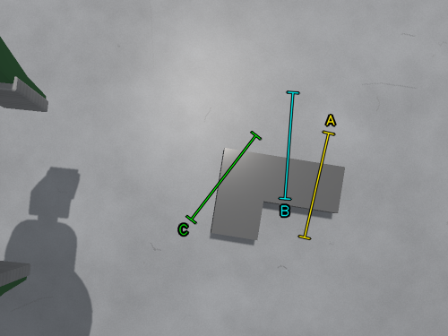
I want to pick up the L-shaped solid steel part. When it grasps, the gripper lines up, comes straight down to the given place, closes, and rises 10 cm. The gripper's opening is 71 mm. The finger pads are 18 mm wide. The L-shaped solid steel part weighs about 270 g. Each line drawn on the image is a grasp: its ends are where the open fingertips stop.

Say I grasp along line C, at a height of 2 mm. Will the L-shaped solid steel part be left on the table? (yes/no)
yes
